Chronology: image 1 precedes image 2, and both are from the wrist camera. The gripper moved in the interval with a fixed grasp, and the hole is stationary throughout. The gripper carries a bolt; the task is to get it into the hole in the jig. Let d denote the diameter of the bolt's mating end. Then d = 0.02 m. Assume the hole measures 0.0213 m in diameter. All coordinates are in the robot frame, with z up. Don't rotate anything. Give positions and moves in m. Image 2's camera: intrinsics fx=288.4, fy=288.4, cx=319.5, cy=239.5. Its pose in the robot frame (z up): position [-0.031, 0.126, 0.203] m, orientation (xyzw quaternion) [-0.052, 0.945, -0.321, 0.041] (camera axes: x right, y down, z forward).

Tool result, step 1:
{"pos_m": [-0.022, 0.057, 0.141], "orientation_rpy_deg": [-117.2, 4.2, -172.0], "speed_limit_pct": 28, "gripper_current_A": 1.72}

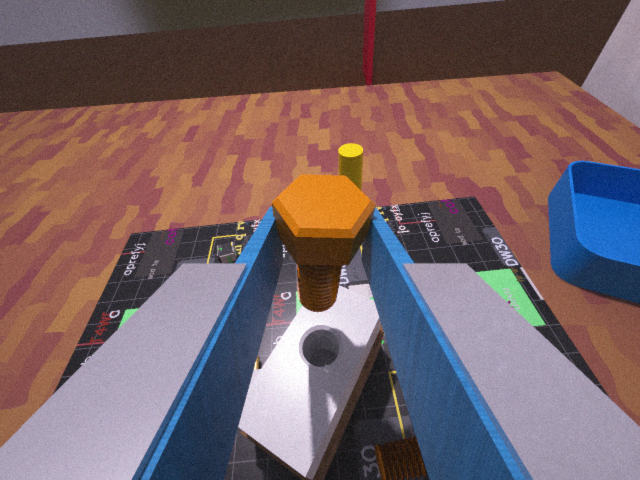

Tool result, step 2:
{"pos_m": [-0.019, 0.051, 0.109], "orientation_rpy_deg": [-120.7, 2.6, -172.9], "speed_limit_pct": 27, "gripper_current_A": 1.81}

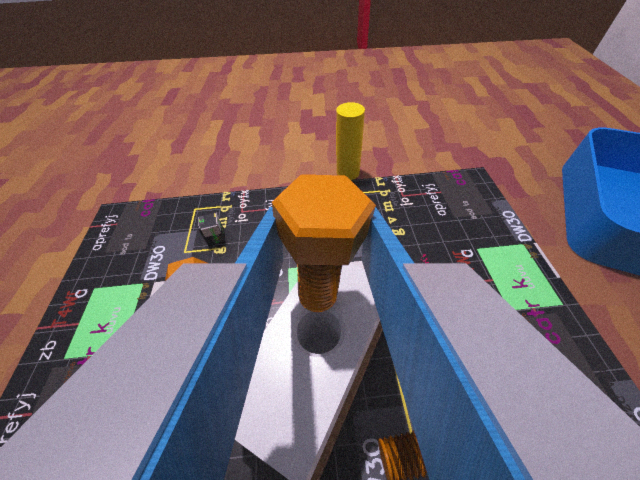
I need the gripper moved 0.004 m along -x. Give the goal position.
[-0.023, 0.051, 0.109]
